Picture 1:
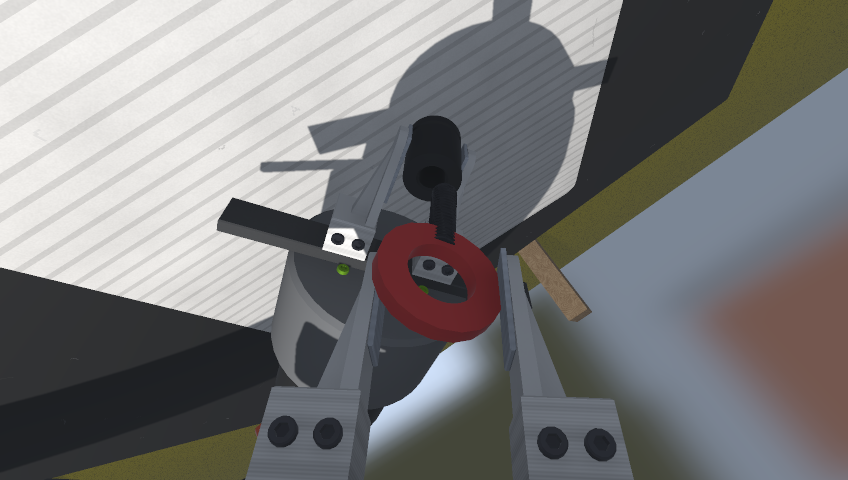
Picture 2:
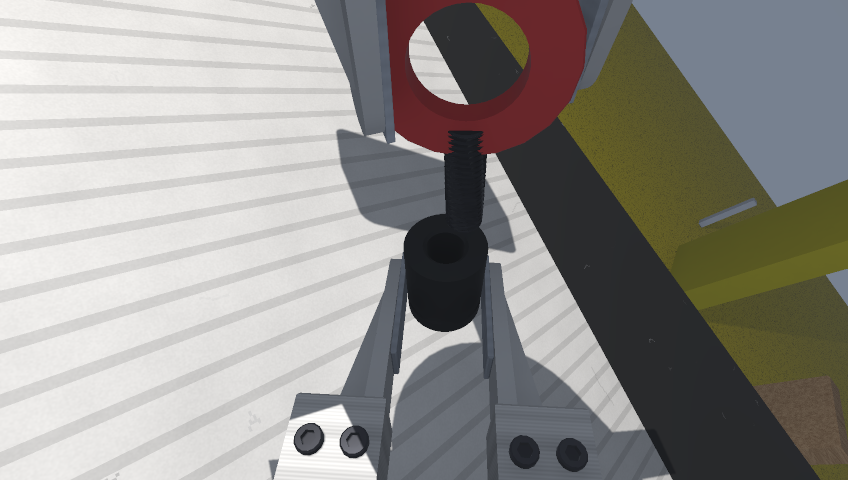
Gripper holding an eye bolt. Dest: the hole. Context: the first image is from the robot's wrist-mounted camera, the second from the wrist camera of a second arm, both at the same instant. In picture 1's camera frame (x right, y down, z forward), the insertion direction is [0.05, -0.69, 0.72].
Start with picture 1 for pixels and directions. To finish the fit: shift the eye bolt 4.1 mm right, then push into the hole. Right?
Not yet. That move goes the wrong way. Tilt the eye bolt's back end 2.1° away from the camera, pivoting on its leading end. Move the eye bolt 4.1 mm left. Then slide it straight in.
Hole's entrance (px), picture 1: (432, 178)
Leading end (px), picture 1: (444, 192)
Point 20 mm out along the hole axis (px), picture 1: (429, 219)
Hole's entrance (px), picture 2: (445, 245)
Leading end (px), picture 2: (464, 219)
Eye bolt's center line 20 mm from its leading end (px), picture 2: (465, 145)
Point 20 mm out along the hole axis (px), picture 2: (447, 182)
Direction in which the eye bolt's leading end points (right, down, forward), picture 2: [0.05, 0.64, 0.77]
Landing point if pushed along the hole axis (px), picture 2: (462, 240)
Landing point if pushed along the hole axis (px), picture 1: (444, 178)
